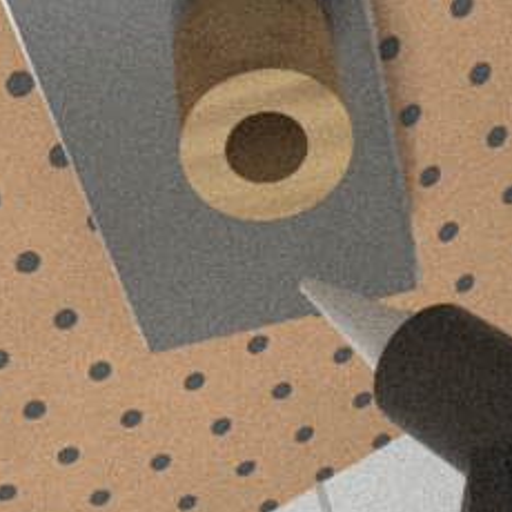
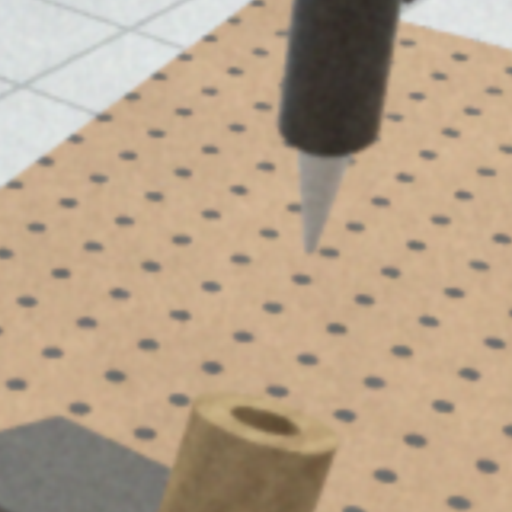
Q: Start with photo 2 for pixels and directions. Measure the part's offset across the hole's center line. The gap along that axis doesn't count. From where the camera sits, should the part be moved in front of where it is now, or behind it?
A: behind

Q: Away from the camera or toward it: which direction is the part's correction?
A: Away from the camera.

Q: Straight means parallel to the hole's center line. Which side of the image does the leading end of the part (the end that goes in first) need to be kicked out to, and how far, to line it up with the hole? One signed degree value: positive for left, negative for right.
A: 7.2°

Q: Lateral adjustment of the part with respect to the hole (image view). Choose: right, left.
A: Right

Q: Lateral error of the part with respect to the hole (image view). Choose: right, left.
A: Left

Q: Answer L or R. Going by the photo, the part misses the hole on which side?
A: L

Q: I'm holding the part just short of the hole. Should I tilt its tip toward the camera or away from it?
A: Toward the camera.
